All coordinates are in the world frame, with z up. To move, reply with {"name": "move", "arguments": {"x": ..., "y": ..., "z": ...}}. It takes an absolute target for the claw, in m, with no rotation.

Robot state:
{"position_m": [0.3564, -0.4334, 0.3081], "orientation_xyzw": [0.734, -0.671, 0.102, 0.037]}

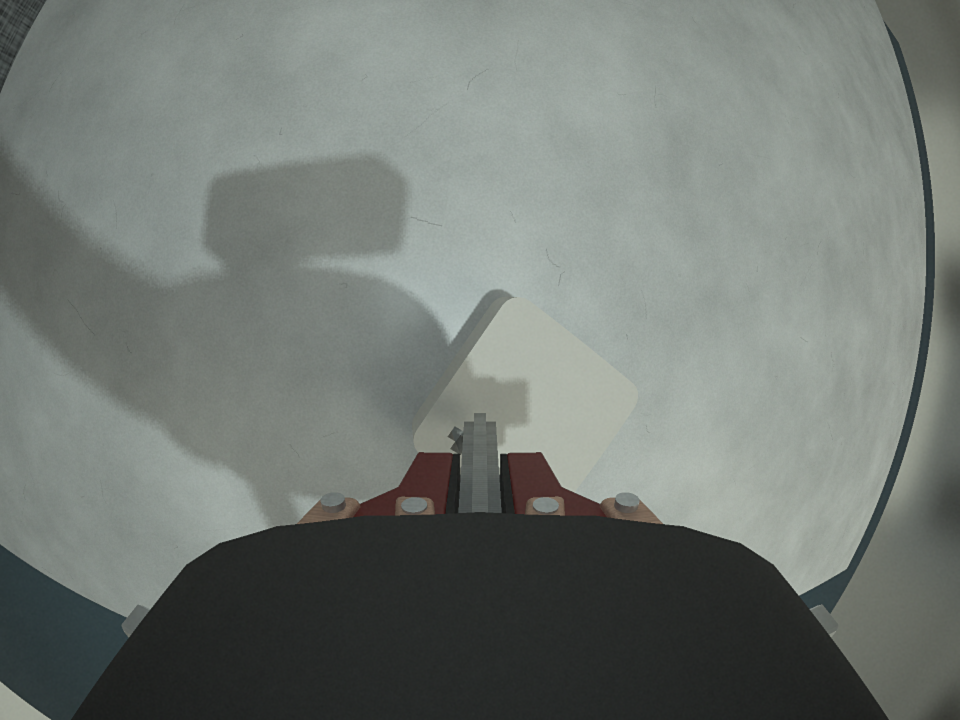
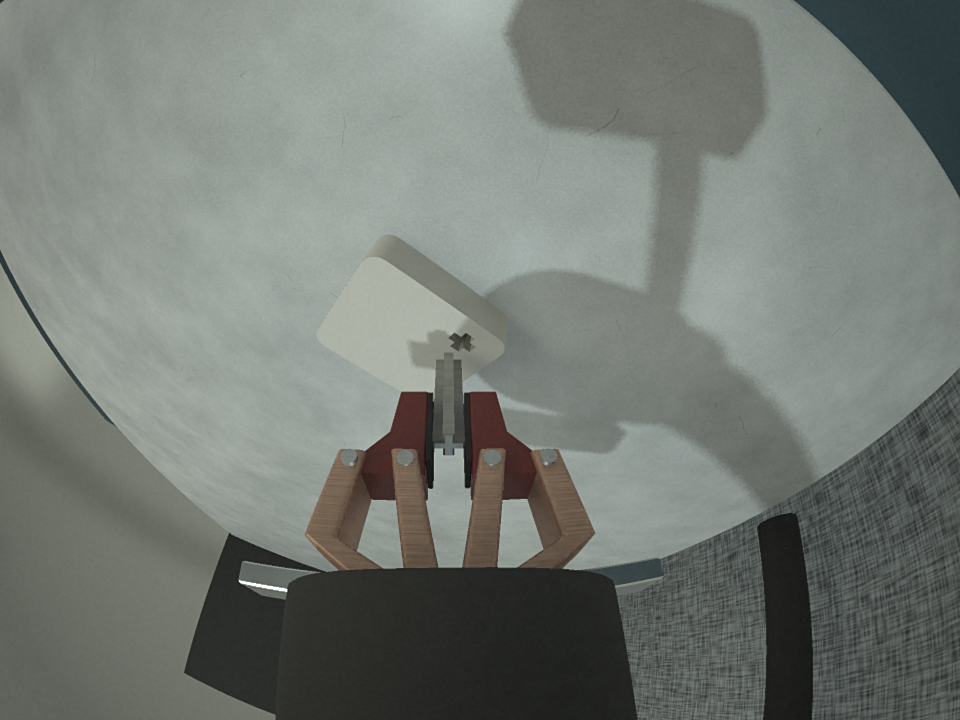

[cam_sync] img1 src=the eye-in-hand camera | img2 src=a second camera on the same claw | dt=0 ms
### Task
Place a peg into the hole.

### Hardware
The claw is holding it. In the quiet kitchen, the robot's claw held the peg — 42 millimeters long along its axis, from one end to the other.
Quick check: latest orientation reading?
[0.734, -0.671, 0.102, 0.037]

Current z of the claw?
0.3081
